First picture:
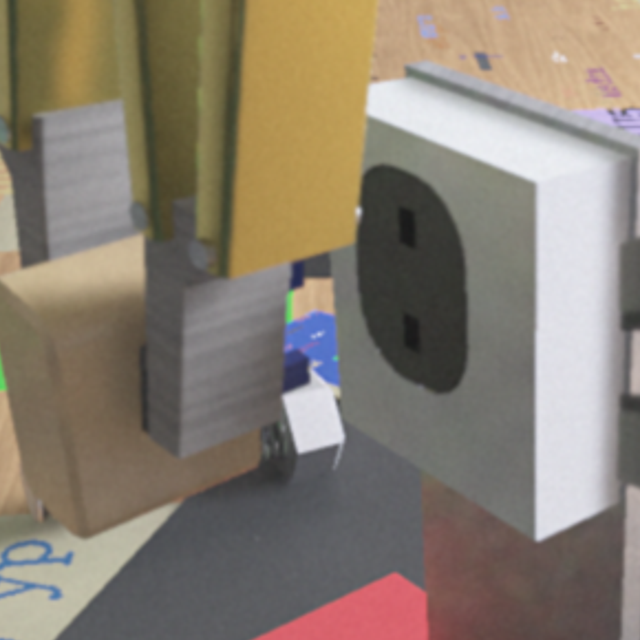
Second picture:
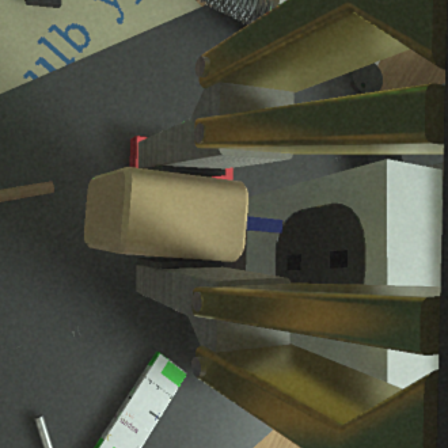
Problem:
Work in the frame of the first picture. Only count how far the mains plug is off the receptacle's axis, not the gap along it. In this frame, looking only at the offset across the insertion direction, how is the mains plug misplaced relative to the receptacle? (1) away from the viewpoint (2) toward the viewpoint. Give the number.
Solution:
1
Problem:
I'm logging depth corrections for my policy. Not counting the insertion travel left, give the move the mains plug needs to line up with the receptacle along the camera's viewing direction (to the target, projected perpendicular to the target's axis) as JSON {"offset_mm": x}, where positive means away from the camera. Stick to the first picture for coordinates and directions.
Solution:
{"offset_mm": -12.1}
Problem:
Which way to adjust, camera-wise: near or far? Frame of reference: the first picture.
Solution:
Near.
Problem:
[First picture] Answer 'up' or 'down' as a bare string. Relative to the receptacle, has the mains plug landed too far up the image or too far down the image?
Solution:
down
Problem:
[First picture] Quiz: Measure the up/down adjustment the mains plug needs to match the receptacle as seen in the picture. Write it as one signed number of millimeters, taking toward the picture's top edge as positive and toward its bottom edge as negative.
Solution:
+0.7 mm
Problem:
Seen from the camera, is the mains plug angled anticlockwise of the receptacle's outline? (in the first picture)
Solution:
No
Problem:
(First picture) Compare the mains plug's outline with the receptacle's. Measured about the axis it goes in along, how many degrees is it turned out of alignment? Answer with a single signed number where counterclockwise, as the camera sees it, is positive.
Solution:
-7 degrees
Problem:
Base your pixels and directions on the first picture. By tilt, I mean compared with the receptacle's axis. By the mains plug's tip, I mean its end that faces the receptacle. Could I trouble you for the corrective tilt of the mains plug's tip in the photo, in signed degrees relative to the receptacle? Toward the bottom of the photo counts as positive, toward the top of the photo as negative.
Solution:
+3°
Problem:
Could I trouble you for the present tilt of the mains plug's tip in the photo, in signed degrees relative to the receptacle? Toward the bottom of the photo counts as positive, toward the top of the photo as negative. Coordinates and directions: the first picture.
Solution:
-3°
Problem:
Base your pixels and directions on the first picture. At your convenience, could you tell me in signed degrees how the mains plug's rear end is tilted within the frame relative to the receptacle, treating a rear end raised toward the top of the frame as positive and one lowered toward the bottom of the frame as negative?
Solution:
-3°
